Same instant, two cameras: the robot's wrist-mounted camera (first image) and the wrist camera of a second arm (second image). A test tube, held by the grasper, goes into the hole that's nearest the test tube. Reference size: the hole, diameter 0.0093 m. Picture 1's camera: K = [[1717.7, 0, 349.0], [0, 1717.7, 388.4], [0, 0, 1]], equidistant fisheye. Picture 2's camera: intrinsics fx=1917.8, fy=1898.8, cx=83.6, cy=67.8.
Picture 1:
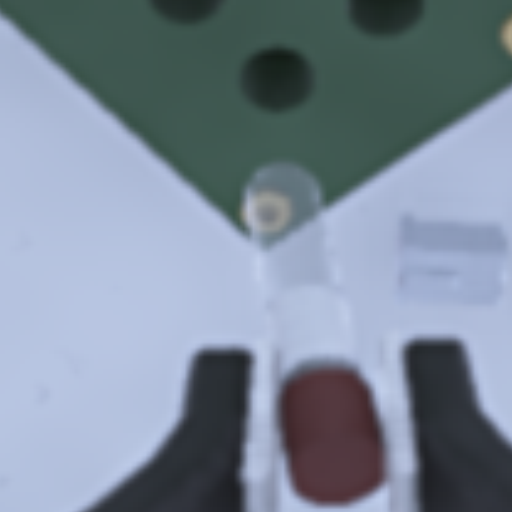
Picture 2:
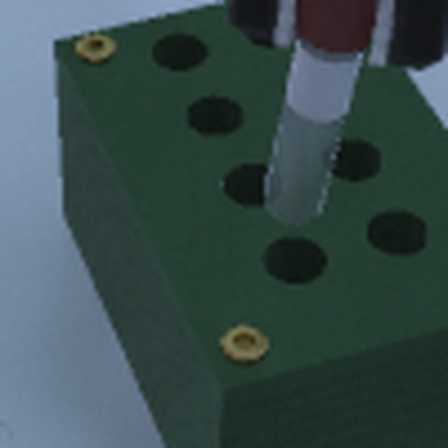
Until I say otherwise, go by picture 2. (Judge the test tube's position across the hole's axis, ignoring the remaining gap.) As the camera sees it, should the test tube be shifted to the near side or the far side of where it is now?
the far side

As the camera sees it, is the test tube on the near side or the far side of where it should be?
the near side

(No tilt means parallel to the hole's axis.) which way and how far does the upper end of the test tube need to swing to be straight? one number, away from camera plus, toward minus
+2.7°

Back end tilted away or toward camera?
toward

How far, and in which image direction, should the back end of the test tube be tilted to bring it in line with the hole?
6.7° to the left

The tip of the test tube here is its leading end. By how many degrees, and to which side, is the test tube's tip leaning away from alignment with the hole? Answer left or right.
6.7 degrees, left

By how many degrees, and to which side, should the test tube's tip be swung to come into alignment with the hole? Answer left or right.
6.7 degrees, right
